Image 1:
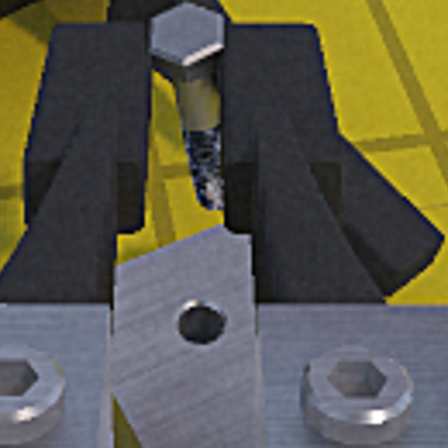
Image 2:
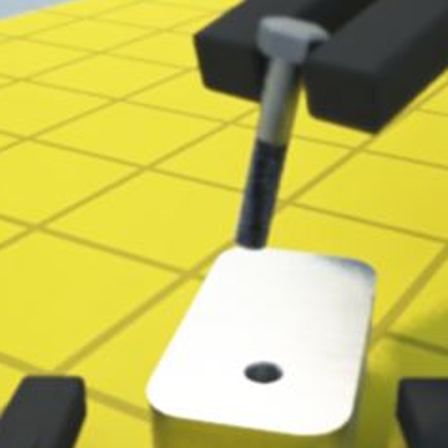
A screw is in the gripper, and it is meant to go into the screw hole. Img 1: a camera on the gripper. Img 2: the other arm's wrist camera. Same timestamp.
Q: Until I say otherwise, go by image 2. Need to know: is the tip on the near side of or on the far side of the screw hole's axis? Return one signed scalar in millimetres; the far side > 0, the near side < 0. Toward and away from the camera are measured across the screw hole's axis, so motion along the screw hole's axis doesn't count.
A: -0.3
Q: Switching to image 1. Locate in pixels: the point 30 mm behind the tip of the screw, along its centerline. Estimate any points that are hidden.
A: (185, 32)
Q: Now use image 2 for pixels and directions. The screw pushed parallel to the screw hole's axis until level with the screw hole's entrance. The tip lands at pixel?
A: (248, 372)
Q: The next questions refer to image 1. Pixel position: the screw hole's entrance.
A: (200, 321)
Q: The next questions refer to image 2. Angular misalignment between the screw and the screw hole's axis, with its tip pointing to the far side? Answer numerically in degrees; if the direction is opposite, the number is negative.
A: -1
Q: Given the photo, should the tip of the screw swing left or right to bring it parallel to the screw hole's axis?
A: Right
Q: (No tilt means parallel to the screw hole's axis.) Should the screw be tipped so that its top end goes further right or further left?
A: left
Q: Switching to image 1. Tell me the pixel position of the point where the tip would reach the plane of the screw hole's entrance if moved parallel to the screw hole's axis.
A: (212, 311)
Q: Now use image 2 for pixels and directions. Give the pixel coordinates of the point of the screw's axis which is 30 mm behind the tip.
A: (296, 28)
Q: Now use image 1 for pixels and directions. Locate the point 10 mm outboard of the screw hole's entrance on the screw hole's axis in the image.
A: (201, 272)
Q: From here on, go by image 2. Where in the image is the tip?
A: (249, 244)
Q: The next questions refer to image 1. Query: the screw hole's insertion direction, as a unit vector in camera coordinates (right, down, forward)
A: [-0.01, 0.79, 0.62]
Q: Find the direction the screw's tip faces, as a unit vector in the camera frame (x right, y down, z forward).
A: [0.11, 0.69, 0.71]
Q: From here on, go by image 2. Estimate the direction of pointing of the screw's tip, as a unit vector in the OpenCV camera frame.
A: [-0.19, 0.83, 0.53]
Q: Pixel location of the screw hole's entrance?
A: (263, 372)
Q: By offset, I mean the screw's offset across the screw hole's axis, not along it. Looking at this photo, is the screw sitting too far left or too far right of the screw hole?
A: It's sitting too far left.
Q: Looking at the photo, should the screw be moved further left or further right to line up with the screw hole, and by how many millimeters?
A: Further right, 2.3 mm
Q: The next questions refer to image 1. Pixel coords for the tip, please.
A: (216, 194)
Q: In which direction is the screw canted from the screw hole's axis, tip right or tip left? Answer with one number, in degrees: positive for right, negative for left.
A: 7
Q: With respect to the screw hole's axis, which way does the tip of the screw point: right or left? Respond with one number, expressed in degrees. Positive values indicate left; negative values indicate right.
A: -7
